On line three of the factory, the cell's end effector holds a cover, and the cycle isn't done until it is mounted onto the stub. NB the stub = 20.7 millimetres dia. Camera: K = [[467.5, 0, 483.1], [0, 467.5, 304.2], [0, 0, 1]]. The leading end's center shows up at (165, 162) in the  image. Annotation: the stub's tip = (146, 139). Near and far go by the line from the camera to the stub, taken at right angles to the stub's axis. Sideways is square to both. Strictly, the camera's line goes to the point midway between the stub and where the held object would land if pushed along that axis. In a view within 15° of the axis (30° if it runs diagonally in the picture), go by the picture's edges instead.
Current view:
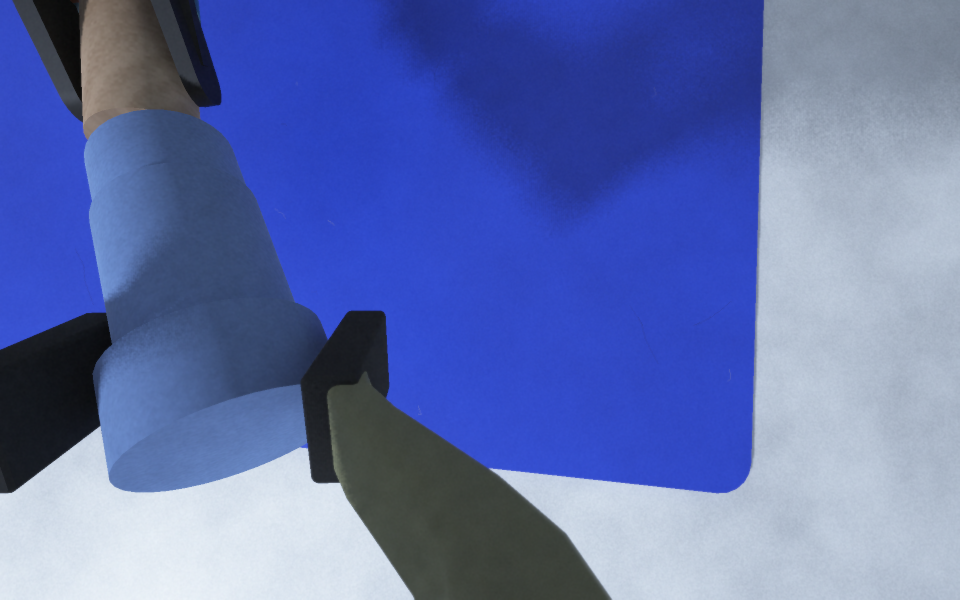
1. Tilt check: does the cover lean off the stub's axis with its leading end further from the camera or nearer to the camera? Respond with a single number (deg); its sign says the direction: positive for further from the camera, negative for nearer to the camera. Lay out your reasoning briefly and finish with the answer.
If it were straight, the cover would be seen about 58° from end-on
It's seen about 42° from end-on
Its tail end leans 58 - 42 = 16° nearer to the camera, so its leading end points further from the camera
Answer: 16

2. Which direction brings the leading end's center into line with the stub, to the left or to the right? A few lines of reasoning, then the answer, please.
Leading end at (165, 162), stub at (146, 139)
Gap along the axis ≈ 8.5 mm
Pushed straight on, it lands at (163, 126)
Its miss has a component of 17.6 px to the right
Scale that way ≈ 5.82 px/mm
Offset = 17.6 / 5.82 = 3.0 mm
Answer: left

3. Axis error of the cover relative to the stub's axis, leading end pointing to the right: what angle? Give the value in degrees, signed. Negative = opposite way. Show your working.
Leading end at (165, 162)
50 mm back along its center line: (226, 373)
If it were straight, that would be at (185, 407)
The difference has a component of 39.5 px to the right
At about 6.8 px/mm, that's 39.5 / 6.8 = 5.8 mm
Its tail end leans asin(5.8 / 50) = 7° that way, so its leading end points to the left
Answer: -7

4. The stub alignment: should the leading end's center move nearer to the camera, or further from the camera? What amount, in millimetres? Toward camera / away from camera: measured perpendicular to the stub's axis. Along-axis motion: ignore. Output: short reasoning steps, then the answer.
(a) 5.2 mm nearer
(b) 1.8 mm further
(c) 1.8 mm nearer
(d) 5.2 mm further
Leading end at (165, 162), stub at (146, 139)
Gap along the axis ≈ 8.5 mm
Pushed straight on, it lands at (163, 126)
Its miss has a component of 14.9 px nearer to the camera
Scale that way ≈ 2.84 px/mm
Offset = 14.9 / 2.84 = 5.2 mm
Answer: d

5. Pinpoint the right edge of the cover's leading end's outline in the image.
(235, 164)

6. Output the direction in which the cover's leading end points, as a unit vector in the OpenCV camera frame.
[-0.46, -0.81, 0.38]

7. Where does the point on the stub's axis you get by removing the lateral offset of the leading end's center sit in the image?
(149, 175)
